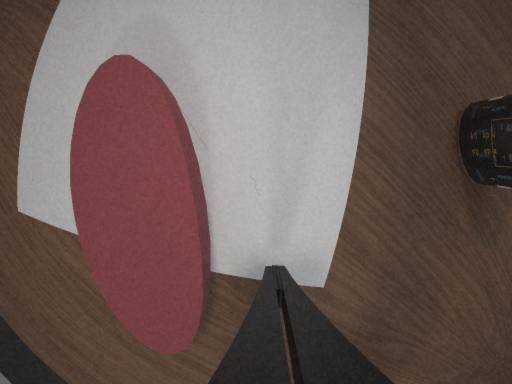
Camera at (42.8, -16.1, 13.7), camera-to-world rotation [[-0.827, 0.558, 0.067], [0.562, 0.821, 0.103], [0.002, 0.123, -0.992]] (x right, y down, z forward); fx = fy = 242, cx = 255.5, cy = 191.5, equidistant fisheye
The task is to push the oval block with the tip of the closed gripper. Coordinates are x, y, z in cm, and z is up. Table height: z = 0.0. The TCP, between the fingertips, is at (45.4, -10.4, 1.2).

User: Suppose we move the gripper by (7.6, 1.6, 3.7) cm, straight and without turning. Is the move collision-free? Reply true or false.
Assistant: true

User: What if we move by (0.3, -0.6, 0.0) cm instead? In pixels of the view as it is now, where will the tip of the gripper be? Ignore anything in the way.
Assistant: (264, 268)

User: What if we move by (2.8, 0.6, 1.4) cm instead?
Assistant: (239, 317)

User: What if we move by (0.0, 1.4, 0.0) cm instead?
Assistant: (287, 290)

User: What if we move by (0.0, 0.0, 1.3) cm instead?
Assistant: (276, 284)

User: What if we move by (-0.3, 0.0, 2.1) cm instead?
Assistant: (282, 289)

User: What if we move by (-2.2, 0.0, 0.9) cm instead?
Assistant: (311, 258)
